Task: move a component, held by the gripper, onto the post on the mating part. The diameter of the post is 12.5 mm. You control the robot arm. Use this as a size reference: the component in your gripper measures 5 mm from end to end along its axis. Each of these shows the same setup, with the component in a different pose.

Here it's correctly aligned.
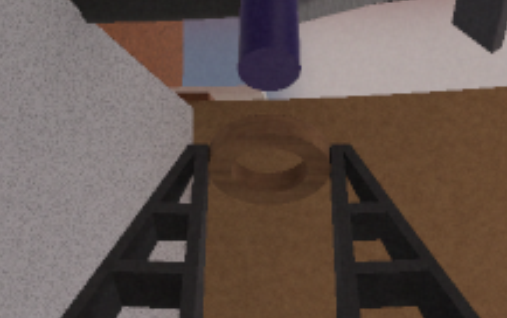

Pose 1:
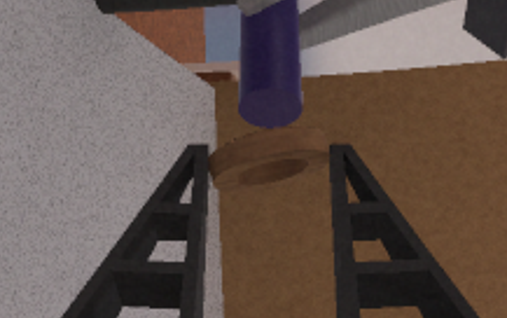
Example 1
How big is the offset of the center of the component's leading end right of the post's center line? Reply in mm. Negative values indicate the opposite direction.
-1
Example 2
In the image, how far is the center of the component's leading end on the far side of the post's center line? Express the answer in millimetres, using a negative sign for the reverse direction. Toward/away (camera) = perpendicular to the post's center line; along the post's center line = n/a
-4
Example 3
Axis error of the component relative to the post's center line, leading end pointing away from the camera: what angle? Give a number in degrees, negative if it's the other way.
-17
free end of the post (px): (270, 108)

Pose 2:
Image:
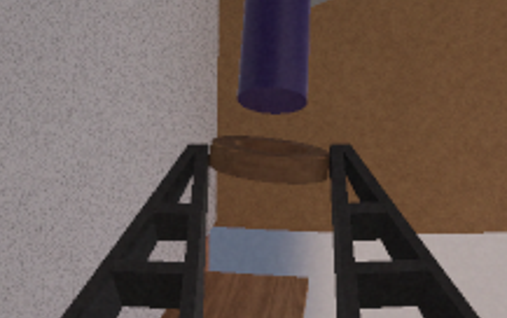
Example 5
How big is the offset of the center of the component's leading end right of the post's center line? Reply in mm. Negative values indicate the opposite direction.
0
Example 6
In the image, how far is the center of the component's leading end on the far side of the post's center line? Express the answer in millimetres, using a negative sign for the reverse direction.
4
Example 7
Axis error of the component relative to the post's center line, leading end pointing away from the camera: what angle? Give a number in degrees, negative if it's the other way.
-28
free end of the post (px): (272, 101)
